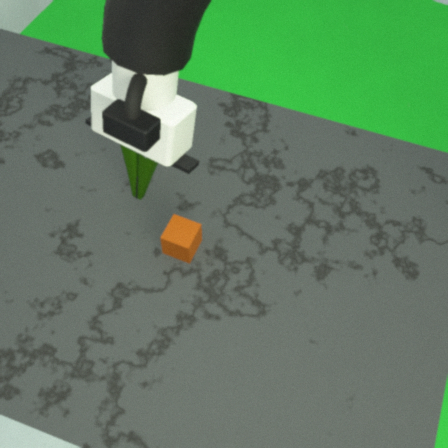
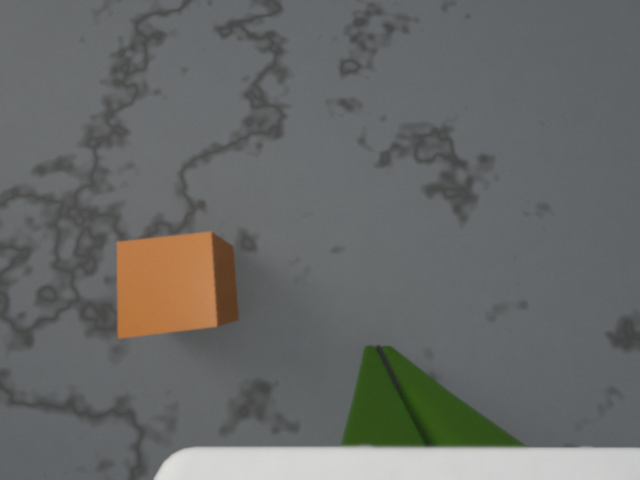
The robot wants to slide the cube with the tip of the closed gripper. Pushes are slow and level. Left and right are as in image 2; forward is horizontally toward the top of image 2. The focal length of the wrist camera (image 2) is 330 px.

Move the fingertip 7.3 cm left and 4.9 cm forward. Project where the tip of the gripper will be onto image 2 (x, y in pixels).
[194, 229]

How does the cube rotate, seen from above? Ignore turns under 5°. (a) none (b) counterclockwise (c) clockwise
b
